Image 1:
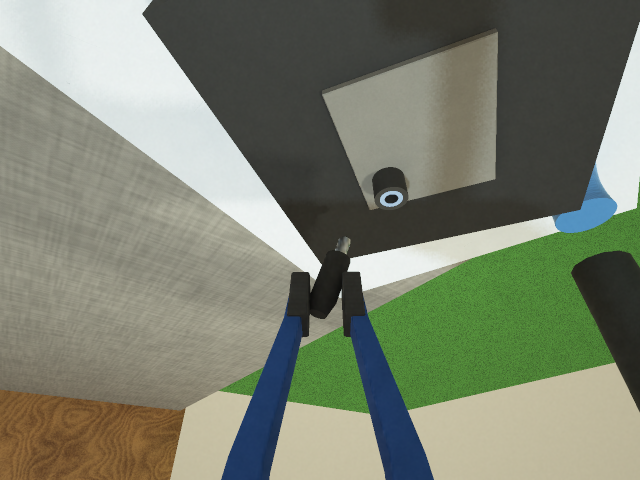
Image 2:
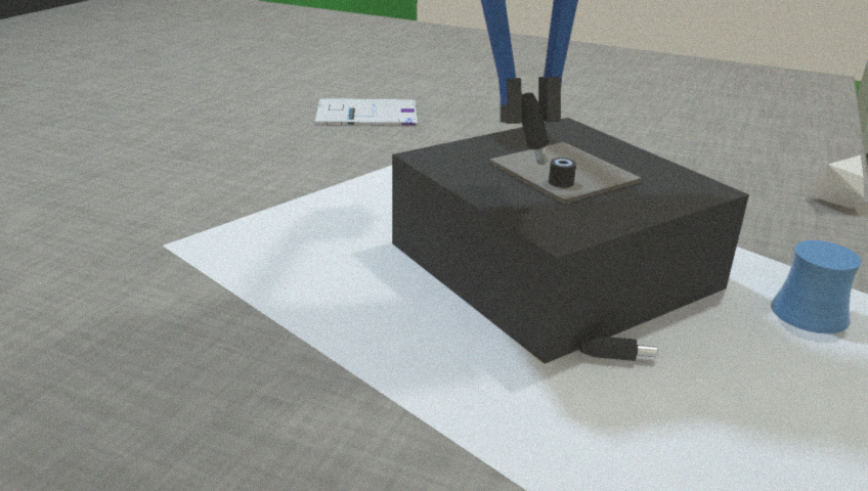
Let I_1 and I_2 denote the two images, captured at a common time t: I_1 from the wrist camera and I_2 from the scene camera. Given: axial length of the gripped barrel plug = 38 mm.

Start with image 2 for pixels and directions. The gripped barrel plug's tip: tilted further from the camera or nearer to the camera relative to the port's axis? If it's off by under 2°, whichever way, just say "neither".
Further
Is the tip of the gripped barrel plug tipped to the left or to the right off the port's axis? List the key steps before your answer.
Tip at [542, 163]
30 mm back along its center line: [530, 111]
If it were straight, that would be at [548, 107]
The difference has a component of 17.9 px to the left
At about 2.02 px/mm, that's 17.9 / 2.02 = 8.9 mm
Its tail end leans asin(8.9 / 30) = 17° that way, so its tip points to the right
Final answer: Right
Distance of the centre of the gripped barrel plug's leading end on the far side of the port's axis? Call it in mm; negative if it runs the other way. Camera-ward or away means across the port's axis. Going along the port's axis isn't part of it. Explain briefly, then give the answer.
Image 2: tip at [542, 163], port at [563, 162]
Image 1: tip at [345, 238], port at [391, 198]
Let g be the gap along the axis, d the offset away from image 2's camera, and s the offset to the right in image 2
s ≈ -10.7 mm
In image 2 it looks -1.3 mm out along the axis: 0.93 g + 0.37 d = -1.3
In image 1 it looks 14.0 mm out along the axis: 0.74 g - 0.53 d + 0.41 s = 14.0
Solving: g = 8.0 mm, d = -23.6 mm
Final answer: -23.6
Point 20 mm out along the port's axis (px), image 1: [397, 236]
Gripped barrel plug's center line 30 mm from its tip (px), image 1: [324, 295]
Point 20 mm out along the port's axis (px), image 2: [567, 127]
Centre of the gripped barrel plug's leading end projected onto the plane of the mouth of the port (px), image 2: [541, 177]
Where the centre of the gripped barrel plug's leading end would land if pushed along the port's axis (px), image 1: [344, 225]
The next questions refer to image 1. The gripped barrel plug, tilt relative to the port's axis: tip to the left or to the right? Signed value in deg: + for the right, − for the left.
19
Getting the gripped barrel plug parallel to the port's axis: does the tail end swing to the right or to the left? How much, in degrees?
Right, 19°
